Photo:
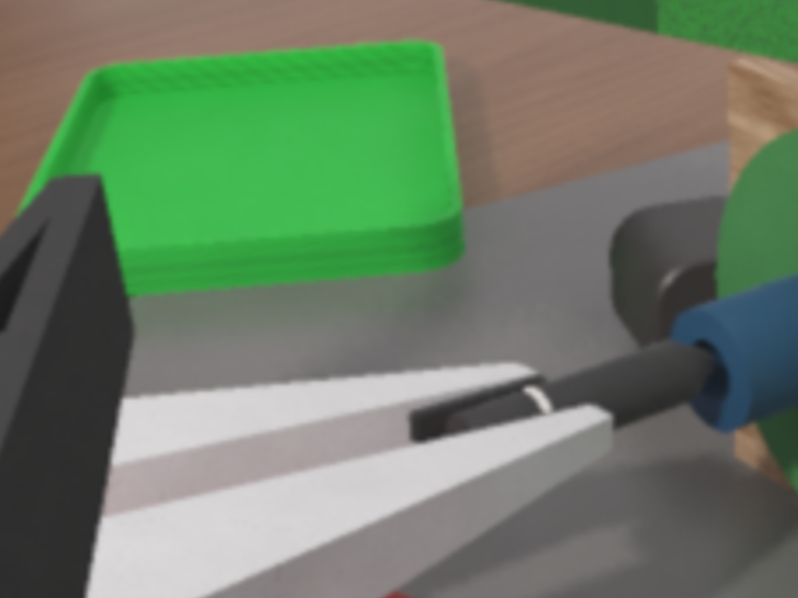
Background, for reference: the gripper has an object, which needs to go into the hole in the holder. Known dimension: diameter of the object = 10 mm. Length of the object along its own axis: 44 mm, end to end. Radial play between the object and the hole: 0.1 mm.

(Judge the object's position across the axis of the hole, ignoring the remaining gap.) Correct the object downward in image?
Yes

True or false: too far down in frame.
False

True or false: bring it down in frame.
True
